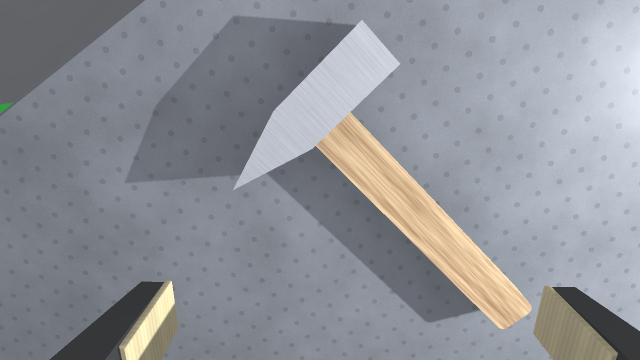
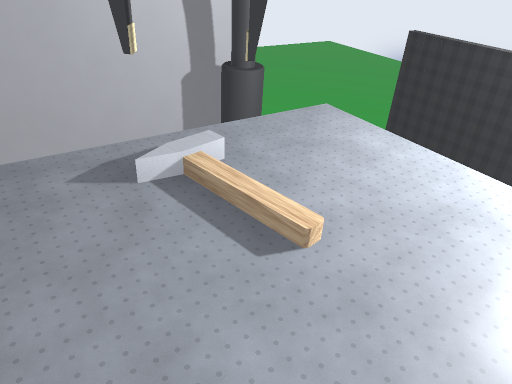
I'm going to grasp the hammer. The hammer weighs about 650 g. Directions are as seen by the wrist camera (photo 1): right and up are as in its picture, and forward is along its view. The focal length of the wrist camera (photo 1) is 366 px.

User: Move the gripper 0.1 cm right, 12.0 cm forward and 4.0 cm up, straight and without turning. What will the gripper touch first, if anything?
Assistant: The hammer

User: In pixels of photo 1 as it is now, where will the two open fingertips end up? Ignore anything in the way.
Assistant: (254, 172) and (422, 174)

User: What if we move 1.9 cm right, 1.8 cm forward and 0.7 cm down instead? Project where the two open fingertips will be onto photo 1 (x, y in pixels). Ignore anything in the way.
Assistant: (254, 306) and (563, 311)

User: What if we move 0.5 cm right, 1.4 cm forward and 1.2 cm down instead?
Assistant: (206, 328) and (526, 332)
